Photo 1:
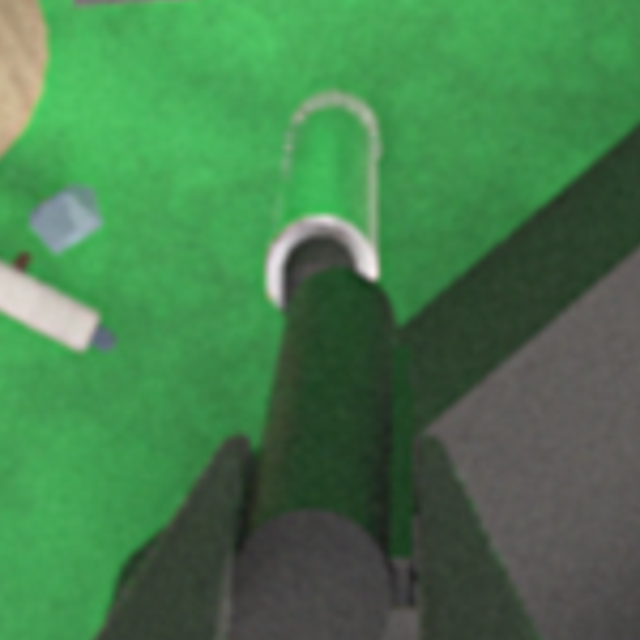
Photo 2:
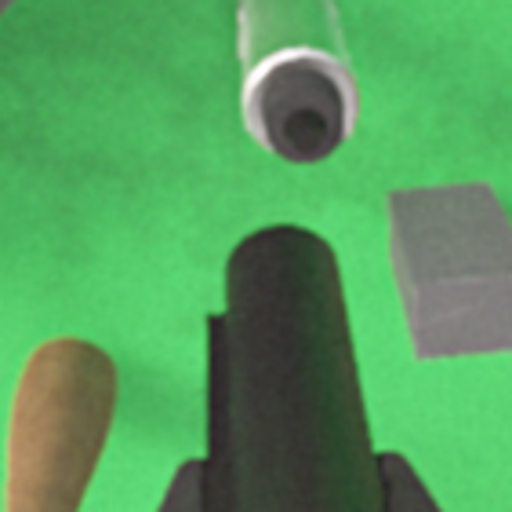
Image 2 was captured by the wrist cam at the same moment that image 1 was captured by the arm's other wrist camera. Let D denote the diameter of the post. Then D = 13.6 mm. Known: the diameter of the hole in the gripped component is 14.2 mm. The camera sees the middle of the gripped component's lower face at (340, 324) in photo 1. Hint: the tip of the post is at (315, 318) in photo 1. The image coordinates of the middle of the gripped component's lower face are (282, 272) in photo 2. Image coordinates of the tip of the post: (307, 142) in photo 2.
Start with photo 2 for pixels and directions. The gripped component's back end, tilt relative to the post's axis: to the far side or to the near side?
Far side
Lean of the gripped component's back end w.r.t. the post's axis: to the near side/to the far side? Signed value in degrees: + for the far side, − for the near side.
4
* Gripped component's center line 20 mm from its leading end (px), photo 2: (292, 366)
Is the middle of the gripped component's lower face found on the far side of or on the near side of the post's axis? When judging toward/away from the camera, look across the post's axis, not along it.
Far side
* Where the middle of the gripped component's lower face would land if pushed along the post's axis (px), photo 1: (344, 253)
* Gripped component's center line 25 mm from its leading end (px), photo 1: (329, 423)
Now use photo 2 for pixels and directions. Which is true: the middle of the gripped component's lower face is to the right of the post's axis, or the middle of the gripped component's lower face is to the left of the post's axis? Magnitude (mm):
5.7 mm left
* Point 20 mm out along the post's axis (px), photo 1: (307, 397)
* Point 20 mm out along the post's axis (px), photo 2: (316, 203)
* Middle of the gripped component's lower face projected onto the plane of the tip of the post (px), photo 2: (276, 206)
